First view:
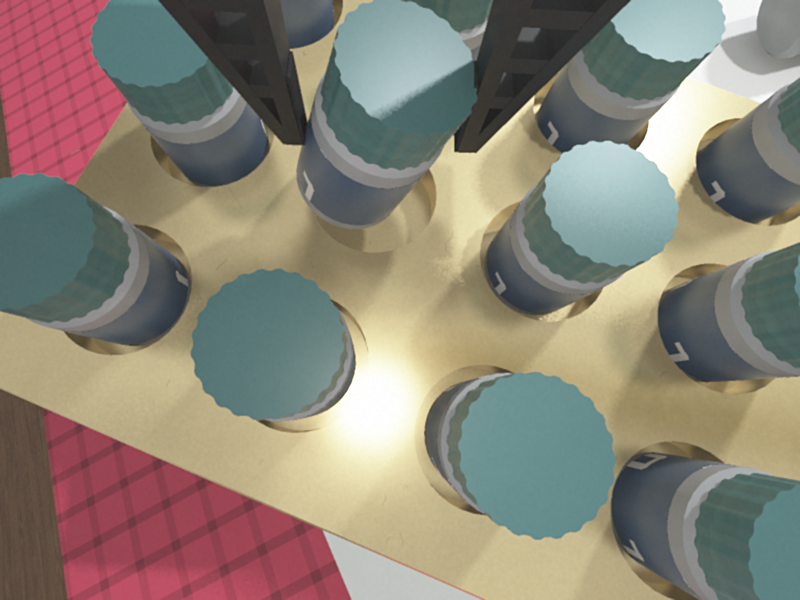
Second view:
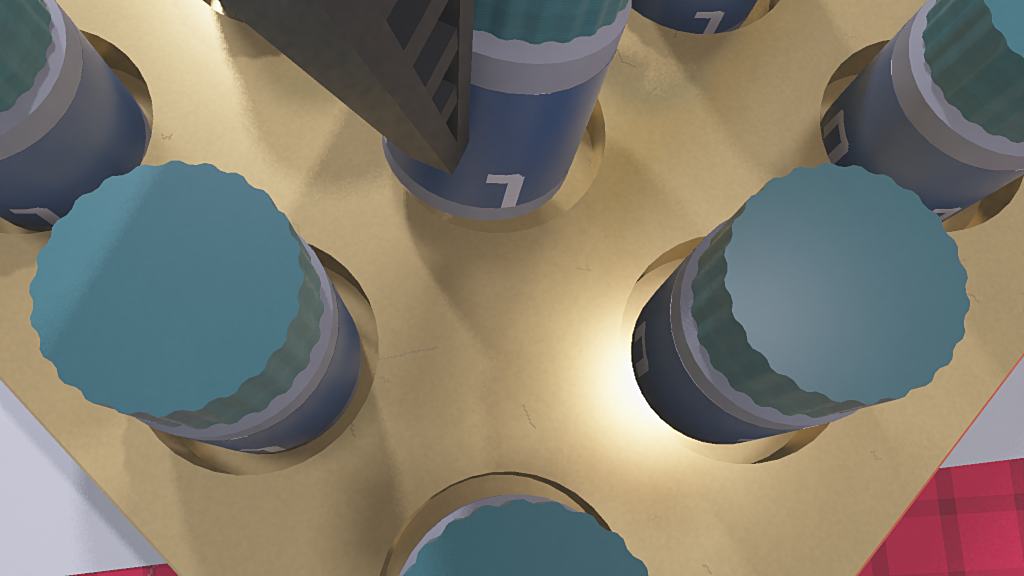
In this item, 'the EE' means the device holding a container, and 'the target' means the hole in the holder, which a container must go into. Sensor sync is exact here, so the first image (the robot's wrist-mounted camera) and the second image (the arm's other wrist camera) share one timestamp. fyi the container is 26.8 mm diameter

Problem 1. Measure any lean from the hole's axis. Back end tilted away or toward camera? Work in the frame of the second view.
away

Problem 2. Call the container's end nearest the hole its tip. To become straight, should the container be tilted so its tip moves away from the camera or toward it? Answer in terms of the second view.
It should be tilted so its tip moves away from the camera.

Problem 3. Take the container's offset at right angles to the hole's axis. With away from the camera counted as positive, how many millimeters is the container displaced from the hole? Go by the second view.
-6.1 mm

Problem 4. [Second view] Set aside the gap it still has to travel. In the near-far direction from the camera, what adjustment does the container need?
Move it farther from the camera.

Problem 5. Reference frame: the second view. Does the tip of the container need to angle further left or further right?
Further right

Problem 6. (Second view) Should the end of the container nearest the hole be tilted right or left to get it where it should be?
right

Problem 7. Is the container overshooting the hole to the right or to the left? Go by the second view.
left

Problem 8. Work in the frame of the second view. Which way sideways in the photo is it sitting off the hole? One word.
left
